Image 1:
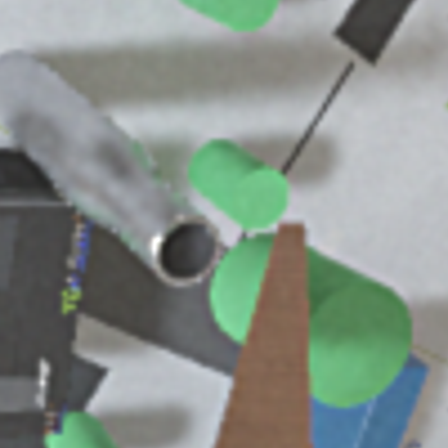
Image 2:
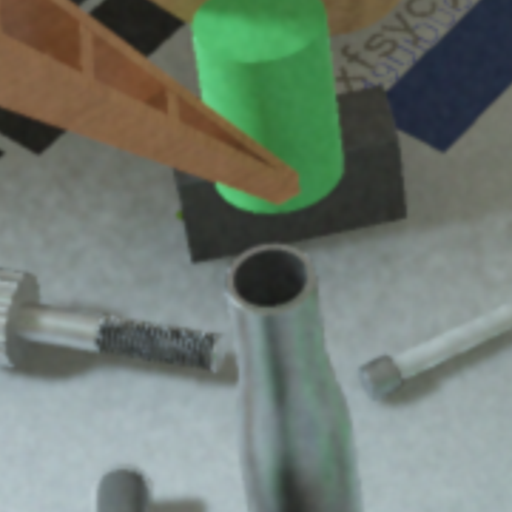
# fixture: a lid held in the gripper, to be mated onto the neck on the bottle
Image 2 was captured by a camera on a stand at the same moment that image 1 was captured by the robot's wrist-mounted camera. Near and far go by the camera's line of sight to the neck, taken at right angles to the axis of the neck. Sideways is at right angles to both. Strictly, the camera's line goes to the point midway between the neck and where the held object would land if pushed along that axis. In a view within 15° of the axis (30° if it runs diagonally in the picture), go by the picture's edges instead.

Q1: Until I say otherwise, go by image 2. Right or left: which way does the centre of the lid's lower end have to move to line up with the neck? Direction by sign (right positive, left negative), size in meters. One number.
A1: -0.004
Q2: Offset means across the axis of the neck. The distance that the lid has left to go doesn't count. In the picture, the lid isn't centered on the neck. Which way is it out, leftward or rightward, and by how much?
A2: Rightward, 4 mm
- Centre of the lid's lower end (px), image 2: (279, 171)
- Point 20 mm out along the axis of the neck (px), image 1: (239, 298)
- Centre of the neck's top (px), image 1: (187, 251)
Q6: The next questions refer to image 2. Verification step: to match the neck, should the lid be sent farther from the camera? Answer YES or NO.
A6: NO
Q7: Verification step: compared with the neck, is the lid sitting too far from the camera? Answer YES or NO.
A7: YES
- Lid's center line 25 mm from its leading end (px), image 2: (262, 40)
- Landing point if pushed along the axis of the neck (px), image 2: (292, 265)
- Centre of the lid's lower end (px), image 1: (263, 287)
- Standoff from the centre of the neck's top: 0.022 m
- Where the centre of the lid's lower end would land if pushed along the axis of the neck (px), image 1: (204, 236)
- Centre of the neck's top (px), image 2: (270, 277)
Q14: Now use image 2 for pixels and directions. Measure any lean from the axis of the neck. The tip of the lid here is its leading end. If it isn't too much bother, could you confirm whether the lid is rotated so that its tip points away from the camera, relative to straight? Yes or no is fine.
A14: No
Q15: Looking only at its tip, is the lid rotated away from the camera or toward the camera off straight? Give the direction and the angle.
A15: Toward the camera, 7.7°
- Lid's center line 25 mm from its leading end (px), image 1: (344, 337)
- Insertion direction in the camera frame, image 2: [0.04, 0.73, 0.68]
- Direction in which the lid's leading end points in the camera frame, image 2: [0.05, 0.81, 0.58]
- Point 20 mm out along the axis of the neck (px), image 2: (257, 192)
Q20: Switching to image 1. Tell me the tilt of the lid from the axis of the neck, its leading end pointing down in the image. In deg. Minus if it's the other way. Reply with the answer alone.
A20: +4.7
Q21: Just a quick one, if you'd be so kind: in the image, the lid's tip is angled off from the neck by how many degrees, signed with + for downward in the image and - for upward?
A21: +4.7°
